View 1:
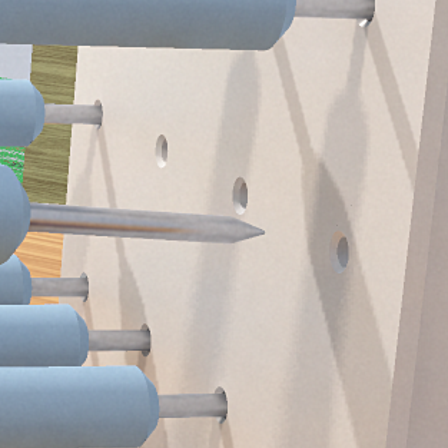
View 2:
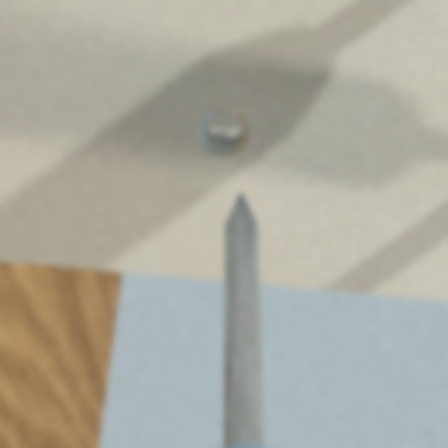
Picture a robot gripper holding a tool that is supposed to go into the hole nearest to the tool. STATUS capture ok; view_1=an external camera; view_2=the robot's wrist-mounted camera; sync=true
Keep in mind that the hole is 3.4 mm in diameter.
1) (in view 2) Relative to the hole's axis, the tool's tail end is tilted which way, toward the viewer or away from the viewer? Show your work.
If it were straight, the tool would be seen about 27° from end-on
It's seen about 39° from end-on
Its tail end leans 39 - 27 = 12° away from the viewer, so its tip points toward the viewer
=> Away
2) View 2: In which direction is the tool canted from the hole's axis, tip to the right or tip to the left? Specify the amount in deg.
7° left
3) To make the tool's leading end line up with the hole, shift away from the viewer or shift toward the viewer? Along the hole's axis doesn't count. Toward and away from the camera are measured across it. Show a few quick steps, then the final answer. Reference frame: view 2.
View 2: tip at (241, 195), hole at (223, 132)
View 1: tip at (263, 232), hole at (338, 251)
Let g be the gap along the axis, d the offset away from view 2's camera, and s the offset to the right in view 2
s ≈ 2.6 mm
In view 2 it looks 4.9 mm out along the axis: 0.42 g + 0.91 d - 0.02 s = 4.9
In view 1 it looks 7.9 mm out along the axis: 0.89 g - 0.42 d - 0.16 s = 7.9
Solving: g = 9.8 mm, d = 0.9 mm
=> Toward
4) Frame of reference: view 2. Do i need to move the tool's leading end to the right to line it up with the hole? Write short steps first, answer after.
Tip at (241, 195), hole at (223, 132)
Gap along the axis ≈ 9.7 mm
Pushed straight in, it lands at (250, 146)
Its miss has a component of 29.1 px to the right
Scale that way ≈ 11.16 px/mm
Offset = 29.1 / 11.16 = 2.6 mm
=> No
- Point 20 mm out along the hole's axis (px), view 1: (170, 251)
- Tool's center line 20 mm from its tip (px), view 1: (110, 222)
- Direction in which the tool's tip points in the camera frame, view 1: [0.90, 0.08, 0.43]
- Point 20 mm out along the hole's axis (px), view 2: (200, 237)
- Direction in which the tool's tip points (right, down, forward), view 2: [-0.09, -0.51, 0.86]
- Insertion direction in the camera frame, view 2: [0.00, -0.30, 0.95]
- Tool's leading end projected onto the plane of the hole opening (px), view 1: (345, 232)
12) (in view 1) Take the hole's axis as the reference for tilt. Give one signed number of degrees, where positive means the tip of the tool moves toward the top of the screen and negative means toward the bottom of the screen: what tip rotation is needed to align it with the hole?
3
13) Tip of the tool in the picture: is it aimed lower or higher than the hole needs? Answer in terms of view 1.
lower
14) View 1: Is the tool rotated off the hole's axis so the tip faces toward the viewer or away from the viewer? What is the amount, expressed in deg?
14° away
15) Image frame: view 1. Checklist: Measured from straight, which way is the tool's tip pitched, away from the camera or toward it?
The tip is pitched 14° away from the camera.
